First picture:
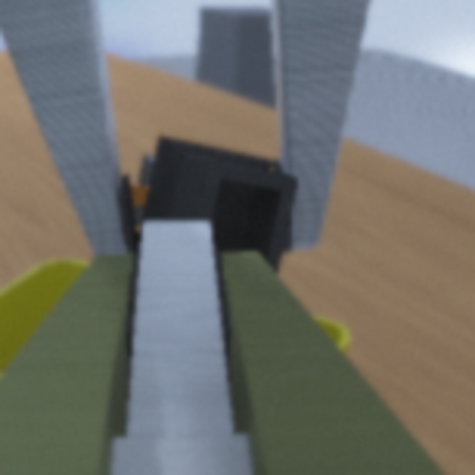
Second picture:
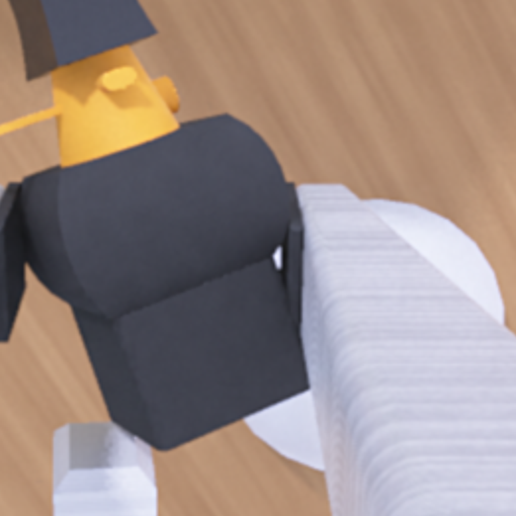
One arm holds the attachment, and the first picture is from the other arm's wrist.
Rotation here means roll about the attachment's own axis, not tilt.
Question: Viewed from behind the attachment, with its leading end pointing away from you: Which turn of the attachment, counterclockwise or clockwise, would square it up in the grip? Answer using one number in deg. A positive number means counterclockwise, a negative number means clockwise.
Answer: -19
